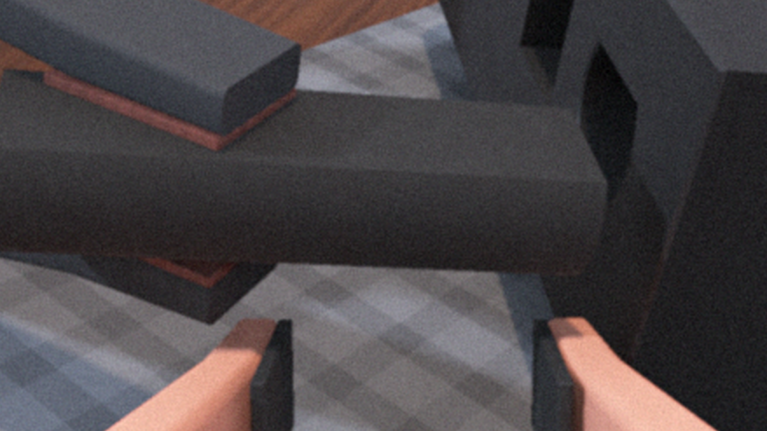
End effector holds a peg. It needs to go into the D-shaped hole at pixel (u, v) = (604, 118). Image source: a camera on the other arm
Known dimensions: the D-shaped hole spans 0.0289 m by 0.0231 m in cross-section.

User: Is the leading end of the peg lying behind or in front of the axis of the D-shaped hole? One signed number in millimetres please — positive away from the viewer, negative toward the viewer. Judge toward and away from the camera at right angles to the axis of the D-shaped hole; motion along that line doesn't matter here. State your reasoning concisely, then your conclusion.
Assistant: Leading end at (576, 187), D-shaped hole at (604, 118)
Gap along the axis ≈ 10.6 mm
Pushed straight in, it lands at (642, 191)
Its miss has a component of 43.5 px toward the viewer
Scale that way ≈ 2.21 px/mm
Offset = 43.5 / 2.21 = 19.7 mm
Answer: -19.7
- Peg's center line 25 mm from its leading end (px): (415, 178)
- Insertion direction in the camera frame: [0.98, 0.04, 0.20]
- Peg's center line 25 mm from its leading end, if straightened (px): (415, 178)
